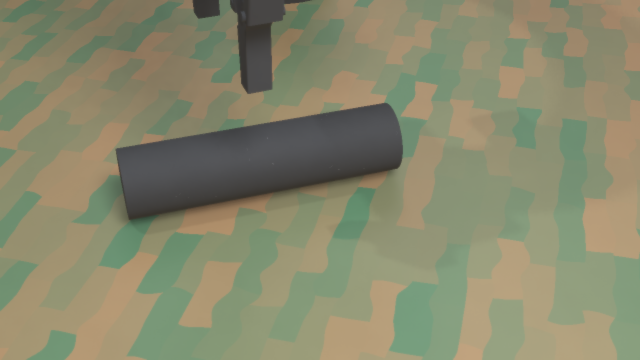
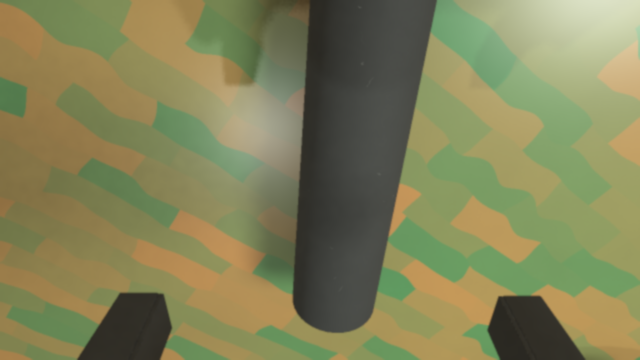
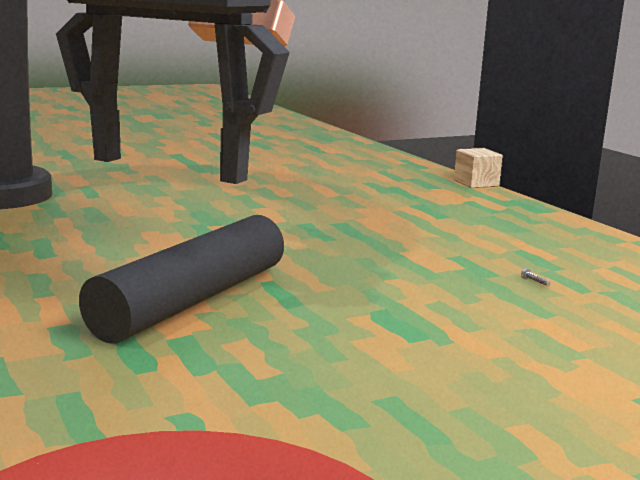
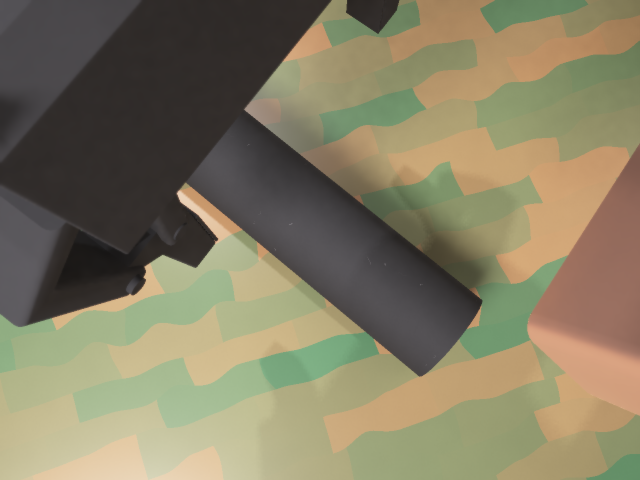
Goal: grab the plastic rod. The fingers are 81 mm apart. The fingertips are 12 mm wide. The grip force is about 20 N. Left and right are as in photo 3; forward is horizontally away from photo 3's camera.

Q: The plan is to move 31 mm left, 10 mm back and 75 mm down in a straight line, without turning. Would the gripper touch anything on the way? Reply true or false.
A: true
